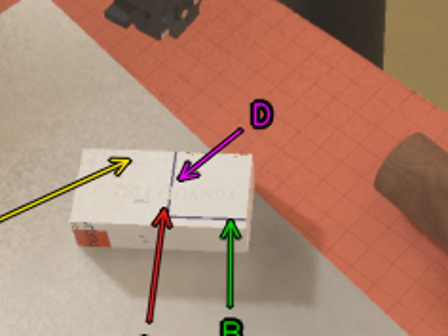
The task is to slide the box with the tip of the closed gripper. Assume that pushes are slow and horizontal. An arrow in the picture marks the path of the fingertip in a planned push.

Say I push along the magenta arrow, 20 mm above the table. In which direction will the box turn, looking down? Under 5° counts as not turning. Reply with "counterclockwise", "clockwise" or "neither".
clockwise
